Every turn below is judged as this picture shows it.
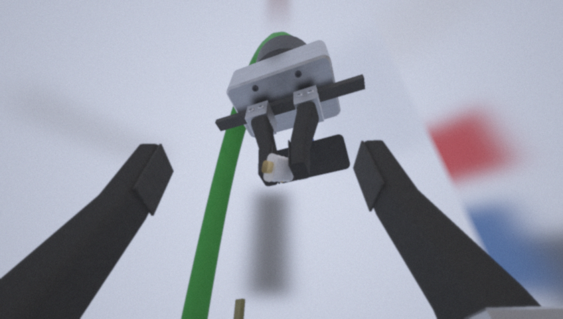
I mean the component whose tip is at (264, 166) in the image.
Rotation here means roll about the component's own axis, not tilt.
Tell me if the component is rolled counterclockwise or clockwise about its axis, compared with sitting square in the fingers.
clockwise
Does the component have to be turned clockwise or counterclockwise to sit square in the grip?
counterclockwise
